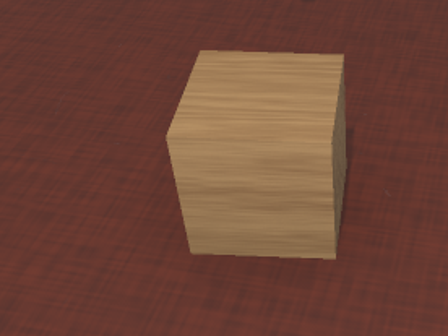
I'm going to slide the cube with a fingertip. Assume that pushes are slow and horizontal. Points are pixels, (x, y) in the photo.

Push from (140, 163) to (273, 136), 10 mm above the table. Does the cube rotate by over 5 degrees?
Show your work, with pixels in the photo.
In the photo, it goes mostly right.
The center of mass is at (267, 153). Projected to the push's height, it's at (271, 187).
The push's line passes above the center of mass.
Pushing right, above the center of mass, turns it clockwise.
Answer: Yes.
